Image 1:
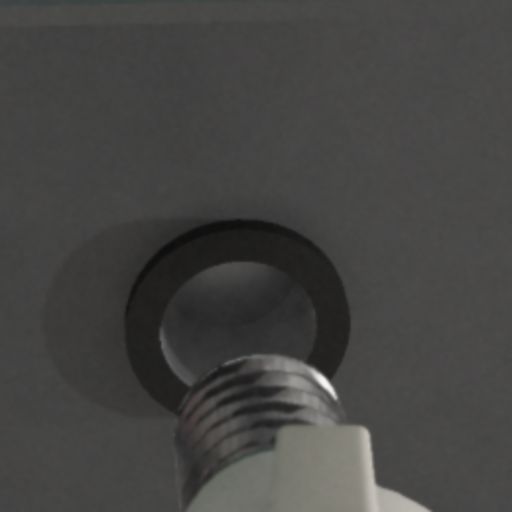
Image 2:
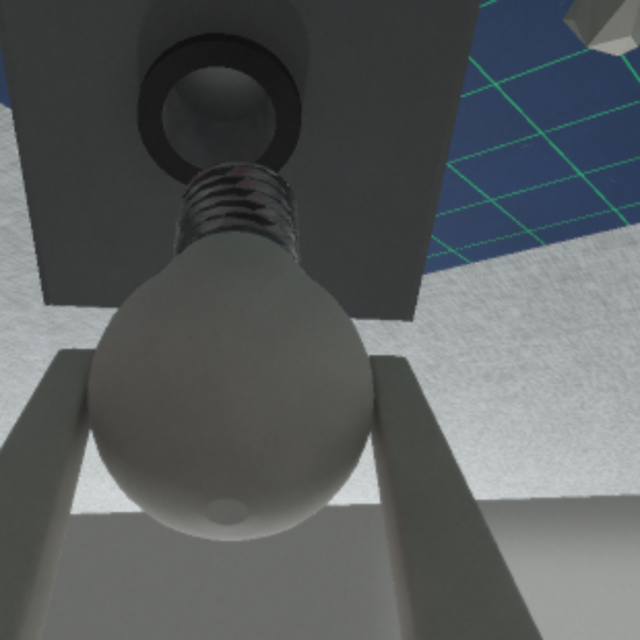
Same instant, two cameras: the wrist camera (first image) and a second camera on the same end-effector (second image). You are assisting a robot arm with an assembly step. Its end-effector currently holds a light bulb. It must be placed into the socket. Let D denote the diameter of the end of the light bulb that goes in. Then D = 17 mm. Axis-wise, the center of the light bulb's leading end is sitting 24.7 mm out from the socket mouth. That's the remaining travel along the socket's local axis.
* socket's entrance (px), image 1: [239, 331]
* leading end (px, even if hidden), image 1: [257, 423]
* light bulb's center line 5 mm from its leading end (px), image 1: [263, 452]
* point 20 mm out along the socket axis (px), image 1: [254, 430]
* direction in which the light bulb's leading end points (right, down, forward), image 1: [-0.16, -0.32, 0.93]
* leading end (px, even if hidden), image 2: [238, 208]
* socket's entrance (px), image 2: [219, 121]
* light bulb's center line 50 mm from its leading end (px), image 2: [227, 492]
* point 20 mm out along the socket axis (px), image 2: [211, 189]
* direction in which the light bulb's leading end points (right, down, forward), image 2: [0.01, -0.72, 0.69]
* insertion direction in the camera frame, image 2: [0.03, -0.70, 0.71]
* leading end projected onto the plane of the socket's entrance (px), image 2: [244, 122]
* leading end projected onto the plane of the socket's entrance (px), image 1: [238, 300]

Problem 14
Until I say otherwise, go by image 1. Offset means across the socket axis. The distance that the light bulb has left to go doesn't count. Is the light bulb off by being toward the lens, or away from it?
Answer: Toward the lens, 4 mm.

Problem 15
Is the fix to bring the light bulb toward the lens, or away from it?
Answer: Away from the lens, 4 mm.

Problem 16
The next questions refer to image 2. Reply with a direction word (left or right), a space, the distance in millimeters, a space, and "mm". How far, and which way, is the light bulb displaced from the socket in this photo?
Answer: right 4 mm

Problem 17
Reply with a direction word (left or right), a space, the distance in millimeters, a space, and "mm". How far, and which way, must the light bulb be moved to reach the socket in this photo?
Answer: left 4 mm
